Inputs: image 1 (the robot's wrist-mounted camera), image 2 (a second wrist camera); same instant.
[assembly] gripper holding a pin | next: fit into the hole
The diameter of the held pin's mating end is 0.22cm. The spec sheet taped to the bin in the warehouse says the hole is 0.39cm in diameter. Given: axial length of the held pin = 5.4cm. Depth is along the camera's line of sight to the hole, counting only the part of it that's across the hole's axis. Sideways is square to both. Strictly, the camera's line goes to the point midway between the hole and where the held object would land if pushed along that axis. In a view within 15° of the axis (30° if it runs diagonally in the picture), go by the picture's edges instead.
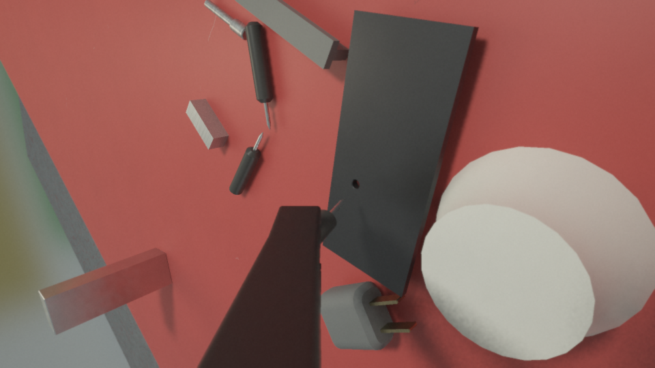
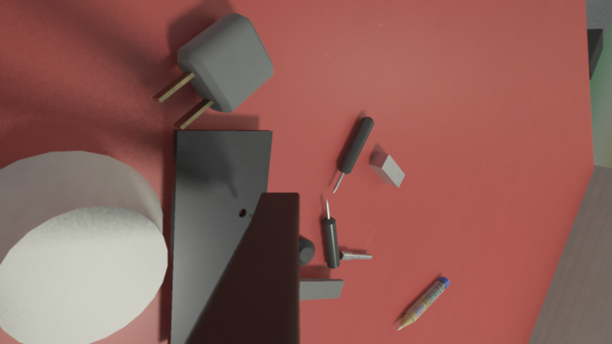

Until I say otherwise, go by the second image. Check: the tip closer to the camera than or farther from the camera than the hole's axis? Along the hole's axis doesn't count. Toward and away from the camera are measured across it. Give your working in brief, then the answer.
The second image: tip at (249, 214), hole at (242, 213)
The first image: tip at (345, 198), hole at (355, 184)
Let g be the gap along the axis, d the offset away from the second image's camera, and s the offset downward in the second image
s ≈ -1.0 mm
In the second image it looks 2.8 mm out along the axis: 0.64 g + 0.77 d = 2.8
In the first image it looks 3.9 mm across the axis (down is positive): -0.96 d - 0.29 s = 3.9
Solving: g = 8.9 mm, d = -3.8 mm
=> Closer
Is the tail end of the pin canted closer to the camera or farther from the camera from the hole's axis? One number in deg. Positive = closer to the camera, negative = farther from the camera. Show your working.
If it were straight, the pin would be seen about 41° from end-on
It's seen about 24° from end-on
Its tail end leans 41 - 24 = 17° closer to the camera, so its tip points farther from the camera
=> 17
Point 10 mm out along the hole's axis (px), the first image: (339, 190)
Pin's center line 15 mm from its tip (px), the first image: (327, 217)
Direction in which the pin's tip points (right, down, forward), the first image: [0.48, -0.45, 0.75]
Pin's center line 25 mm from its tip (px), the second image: (271, 229)
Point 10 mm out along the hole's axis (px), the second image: (255, 220)
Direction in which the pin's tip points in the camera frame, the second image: [-0.48, -0.13, 0.87]
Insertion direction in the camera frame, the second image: [-0.68, -0.25, 0.69]
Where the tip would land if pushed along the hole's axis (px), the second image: (238, 208)
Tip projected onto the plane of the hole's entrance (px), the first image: (359, 192)
